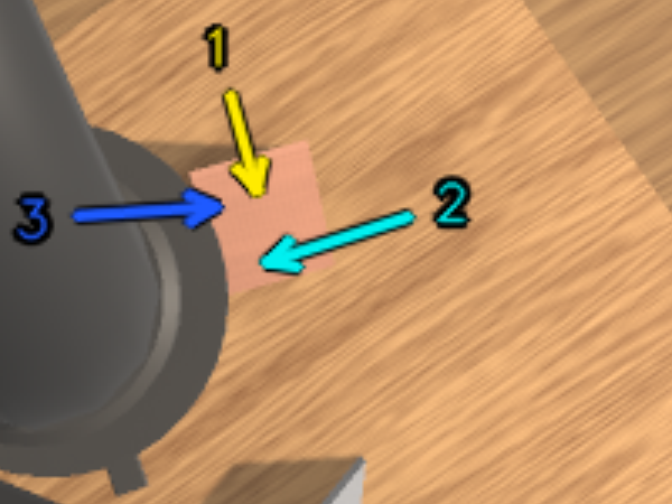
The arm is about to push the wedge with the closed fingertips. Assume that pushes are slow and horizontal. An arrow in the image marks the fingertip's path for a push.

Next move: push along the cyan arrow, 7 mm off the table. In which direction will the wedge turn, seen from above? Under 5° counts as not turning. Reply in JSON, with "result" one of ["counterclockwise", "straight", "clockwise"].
{"result": "clockwise"}
